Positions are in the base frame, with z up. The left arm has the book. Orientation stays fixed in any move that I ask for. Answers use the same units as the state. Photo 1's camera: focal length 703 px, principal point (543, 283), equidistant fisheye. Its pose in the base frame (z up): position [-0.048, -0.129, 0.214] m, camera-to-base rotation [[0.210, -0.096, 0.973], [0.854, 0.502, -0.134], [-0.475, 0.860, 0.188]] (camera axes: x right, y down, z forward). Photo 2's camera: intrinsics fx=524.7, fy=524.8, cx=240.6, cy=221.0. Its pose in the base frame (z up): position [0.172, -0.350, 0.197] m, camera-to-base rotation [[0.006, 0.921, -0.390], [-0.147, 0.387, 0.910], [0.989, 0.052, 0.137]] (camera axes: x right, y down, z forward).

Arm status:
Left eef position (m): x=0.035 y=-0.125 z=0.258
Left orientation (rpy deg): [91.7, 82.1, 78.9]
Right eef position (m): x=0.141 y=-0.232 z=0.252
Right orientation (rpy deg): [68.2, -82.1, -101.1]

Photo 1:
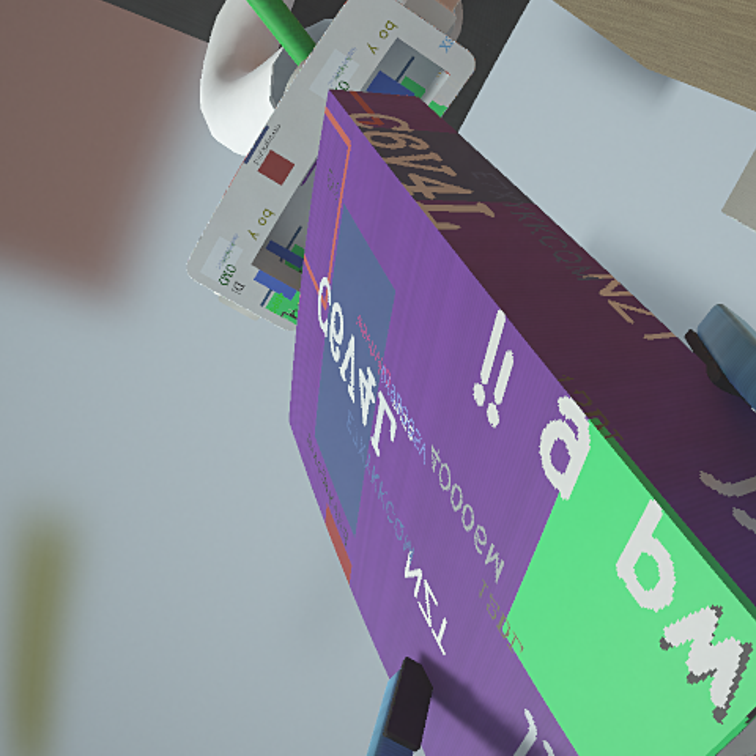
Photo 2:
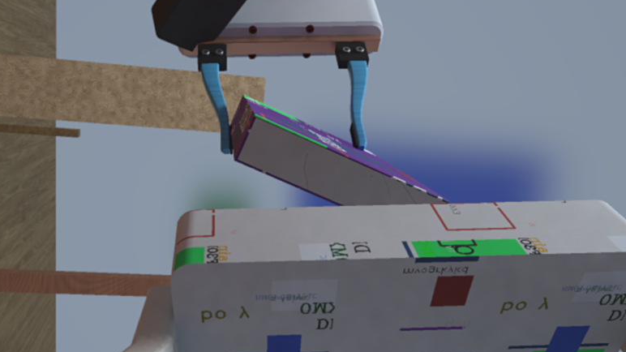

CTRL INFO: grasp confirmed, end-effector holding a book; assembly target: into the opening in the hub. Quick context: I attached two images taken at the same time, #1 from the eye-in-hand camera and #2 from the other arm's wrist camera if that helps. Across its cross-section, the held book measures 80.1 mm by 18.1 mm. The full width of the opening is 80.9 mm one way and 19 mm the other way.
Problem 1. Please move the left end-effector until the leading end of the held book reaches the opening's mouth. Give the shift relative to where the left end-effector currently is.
x=0.052 y=-0.036 z=-0.009
